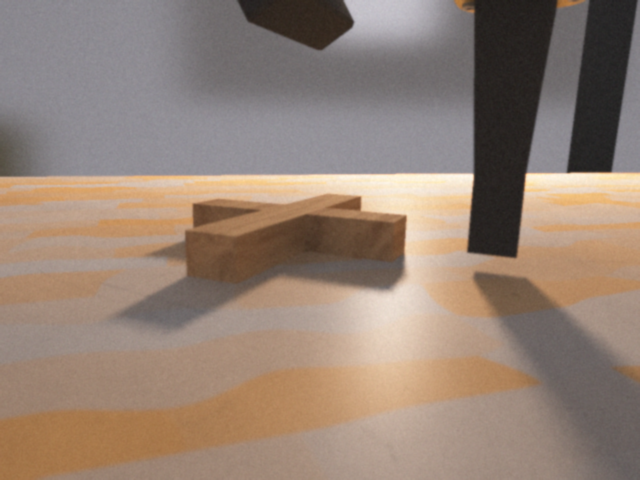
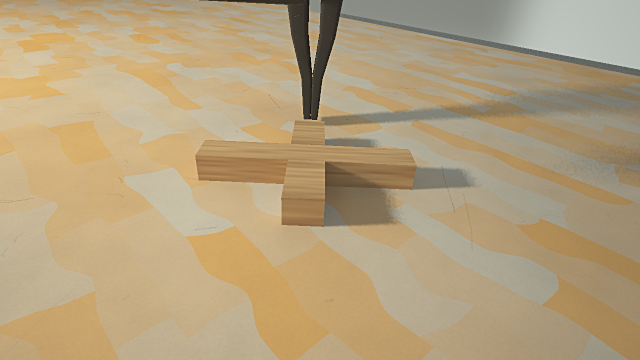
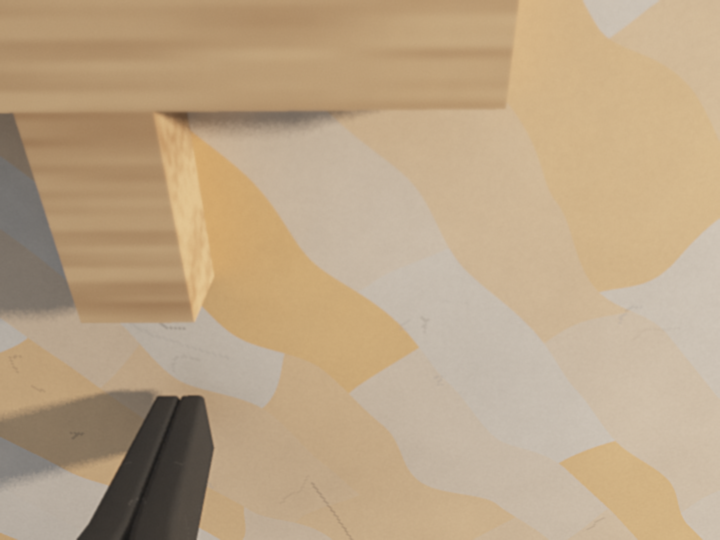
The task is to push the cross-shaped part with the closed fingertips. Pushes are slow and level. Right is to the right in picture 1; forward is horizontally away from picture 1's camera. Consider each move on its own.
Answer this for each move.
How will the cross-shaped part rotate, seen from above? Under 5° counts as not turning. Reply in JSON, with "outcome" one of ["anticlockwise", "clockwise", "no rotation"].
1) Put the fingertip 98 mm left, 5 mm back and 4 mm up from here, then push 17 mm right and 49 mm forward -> {"outcome": "clockwise"}
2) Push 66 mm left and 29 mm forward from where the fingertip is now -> {"outcome": "no rotation"}
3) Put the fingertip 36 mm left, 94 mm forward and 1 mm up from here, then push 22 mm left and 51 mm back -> {"outcome": "no rotation"}
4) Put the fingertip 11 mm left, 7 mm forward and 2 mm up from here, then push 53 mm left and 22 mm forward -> {"outcome": "no rotation"}
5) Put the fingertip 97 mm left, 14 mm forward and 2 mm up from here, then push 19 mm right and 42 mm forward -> {"outcome": "clockwise"}
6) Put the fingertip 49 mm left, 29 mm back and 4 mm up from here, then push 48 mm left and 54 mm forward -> {"outcome": "clockwise"}
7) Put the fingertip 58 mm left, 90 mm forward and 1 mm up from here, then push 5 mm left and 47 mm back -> {"outcome": "clockwise"}
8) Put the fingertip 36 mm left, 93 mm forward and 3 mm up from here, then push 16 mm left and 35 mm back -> {"outcome": "no rotation"}
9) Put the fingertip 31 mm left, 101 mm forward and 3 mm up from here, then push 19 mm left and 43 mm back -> {"outcome": "no rotation"}
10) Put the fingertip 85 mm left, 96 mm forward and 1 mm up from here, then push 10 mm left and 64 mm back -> {"outcome": "anticlockwise"}
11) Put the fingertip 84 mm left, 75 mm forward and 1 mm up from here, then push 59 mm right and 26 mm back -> {"outcome": "clockwise"}
